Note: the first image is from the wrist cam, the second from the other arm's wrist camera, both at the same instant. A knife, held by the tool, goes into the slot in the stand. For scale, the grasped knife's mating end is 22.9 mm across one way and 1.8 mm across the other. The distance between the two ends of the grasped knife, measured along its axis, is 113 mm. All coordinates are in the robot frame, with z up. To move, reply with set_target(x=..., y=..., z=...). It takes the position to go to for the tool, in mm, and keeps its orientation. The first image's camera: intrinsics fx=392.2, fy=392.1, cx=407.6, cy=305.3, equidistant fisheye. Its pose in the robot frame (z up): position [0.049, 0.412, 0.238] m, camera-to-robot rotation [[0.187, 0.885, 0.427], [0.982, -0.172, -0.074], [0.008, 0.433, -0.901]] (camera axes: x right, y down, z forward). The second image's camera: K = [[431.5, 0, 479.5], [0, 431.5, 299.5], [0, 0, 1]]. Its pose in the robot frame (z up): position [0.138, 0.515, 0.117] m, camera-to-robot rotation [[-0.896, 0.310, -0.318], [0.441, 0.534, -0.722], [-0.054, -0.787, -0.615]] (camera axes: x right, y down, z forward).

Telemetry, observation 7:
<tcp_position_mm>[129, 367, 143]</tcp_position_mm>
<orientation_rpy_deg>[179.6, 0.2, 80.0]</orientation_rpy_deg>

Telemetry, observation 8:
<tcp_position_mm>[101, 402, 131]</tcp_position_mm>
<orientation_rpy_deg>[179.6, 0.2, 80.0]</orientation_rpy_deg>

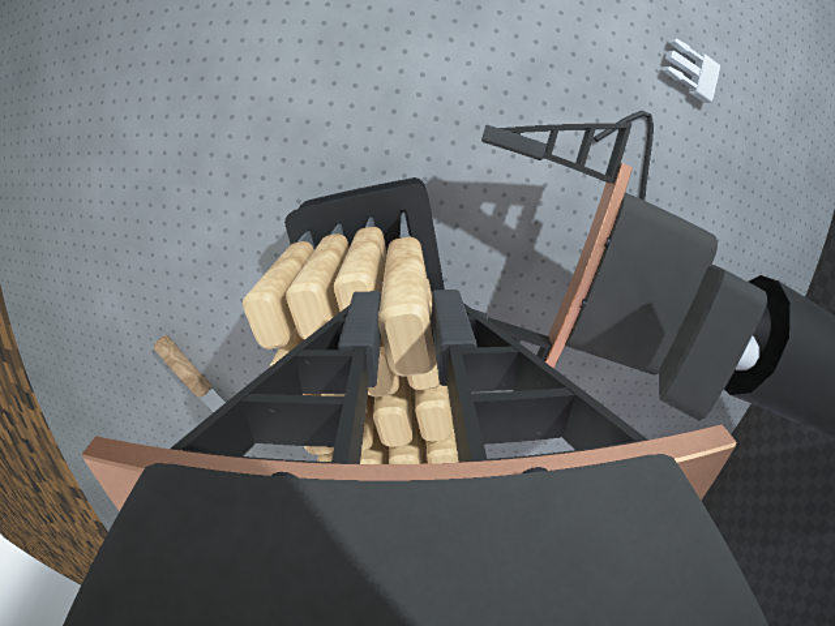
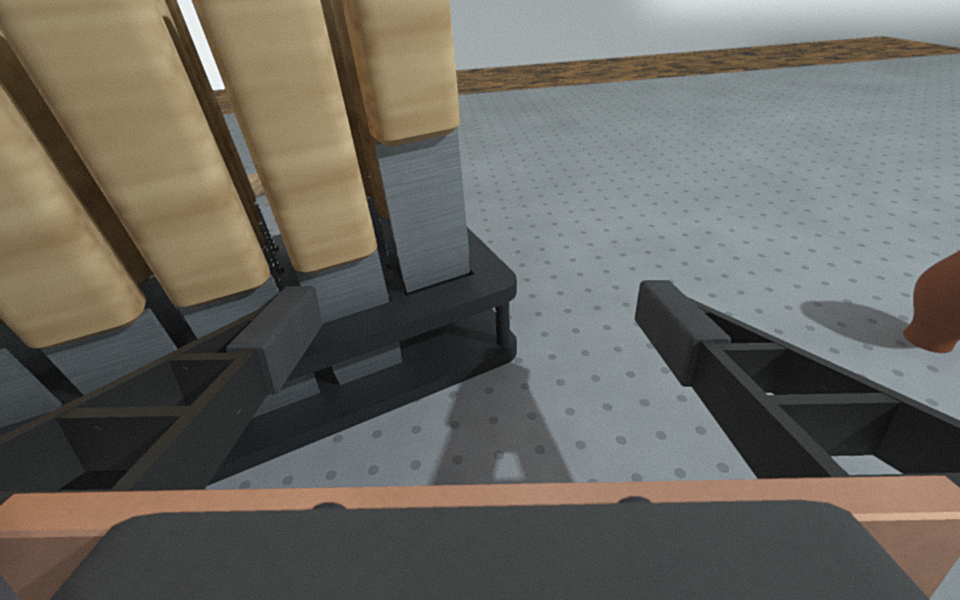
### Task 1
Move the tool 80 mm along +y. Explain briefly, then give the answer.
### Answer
Now at [101, 402, 131]
Move by [0, 80, 0]
x: 101 + 0 = 101
y: 402 + 80 = 482
z: 131 + 0 = 131
Answer: set_target(x=101, y=482, z=131)
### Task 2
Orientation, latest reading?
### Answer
[179.6, 0.2, 80.0]
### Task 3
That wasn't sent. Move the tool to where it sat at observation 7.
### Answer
set_target(x=129, y=367, z=143)
